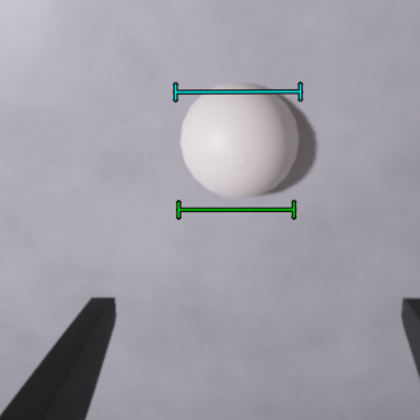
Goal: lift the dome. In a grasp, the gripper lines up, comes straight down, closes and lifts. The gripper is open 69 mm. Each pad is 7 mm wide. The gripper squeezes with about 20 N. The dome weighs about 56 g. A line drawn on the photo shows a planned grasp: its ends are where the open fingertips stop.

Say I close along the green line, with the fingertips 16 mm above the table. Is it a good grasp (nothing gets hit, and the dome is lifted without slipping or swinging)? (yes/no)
no
